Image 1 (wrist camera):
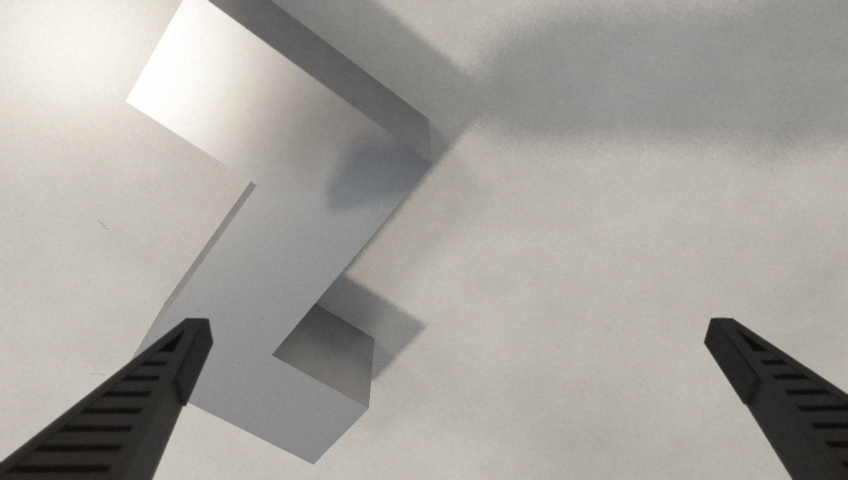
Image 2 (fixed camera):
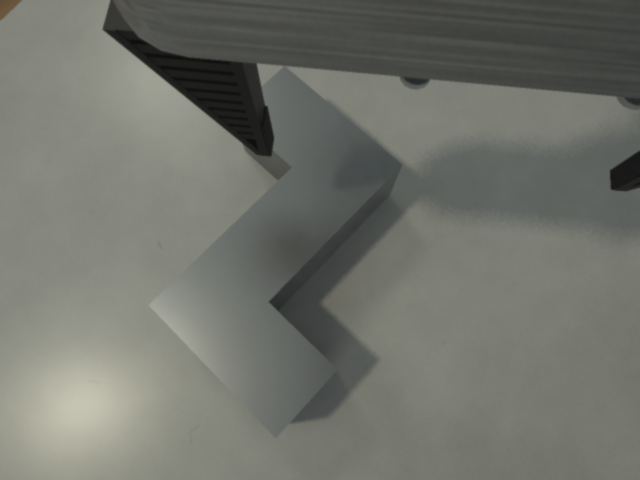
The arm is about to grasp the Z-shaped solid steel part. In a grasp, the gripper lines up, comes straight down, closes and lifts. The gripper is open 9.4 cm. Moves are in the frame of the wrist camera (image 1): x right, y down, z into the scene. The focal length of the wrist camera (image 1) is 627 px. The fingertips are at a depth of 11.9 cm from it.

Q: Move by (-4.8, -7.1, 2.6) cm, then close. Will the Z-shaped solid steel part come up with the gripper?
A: No.

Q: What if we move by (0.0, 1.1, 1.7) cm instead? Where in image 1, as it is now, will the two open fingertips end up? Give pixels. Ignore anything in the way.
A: (237, 371) and (672, 370)

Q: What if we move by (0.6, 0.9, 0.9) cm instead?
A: (254, 369) and (713, 368)
